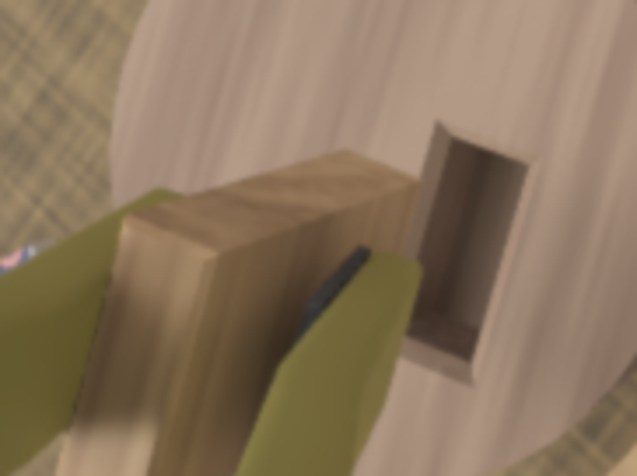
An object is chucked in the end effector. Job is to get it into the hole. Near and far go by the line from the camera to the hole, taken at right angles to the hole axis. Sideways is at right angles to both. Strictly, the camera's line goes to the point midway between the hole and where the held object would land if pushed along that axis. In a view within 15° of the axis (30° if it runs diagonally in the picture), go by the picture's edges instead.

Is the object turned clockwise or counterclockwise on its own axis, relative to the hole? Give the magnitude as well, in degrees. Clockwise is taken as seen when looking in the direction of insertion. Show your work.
Across its leading end, its midline runs from (328, 377) to (386, 169)
Matched to the hole, that would run from (327, 376) to (387, 169)
So it's rolled about 1° counterclockwise
So: Counterclockwise, 1 deg

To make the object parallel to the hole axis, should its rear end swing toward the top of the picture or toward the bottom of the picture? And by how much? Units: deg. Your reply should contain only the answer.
Down, 2 deg

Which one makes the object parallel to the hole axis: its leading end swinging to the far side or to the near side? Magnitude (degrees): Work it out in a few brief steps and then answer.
Leading end at (357, 273)
30 mm back along its center line: (188, 346)
If it were straight, that would be at (203, 349)
The difference has a component of 12.4 px to the far side
At about 9.24 px/mm, that's 12.4 / 9.24 = 1.3 mm
Its rear end leans asin(1.3 / 30) = 2° that way, so its leading end points to the near side
So: Far side, 2 deg

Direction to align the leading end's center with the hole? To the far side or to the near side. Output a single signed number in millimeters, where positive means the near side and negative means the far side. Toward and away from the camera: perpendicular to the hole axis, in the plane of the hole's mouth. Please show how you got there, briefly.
Leading end at (357, 273), hole at (455, 252)
Gap along the axis ≈ 29.3 mm
Pushed straight in, it lands at (468, 218)
Its miss has a component of 26.0 px to the near side
Scale that way ≈ 7.06 px/mm
Offset = 26.0 / 7.06 = 3.7 mm
So: -3.7

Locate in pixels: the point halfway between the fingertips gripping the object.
(266, 299)

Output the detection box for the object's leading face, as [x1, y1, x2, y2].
[296, 156, 419, 392]

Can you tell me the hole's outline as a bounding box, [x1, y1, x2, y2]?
[387, 137, 523, 368]

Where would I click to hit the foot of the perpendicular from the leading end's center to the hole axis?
(342, 312)

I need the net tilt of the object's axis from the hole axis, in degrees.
3 deg
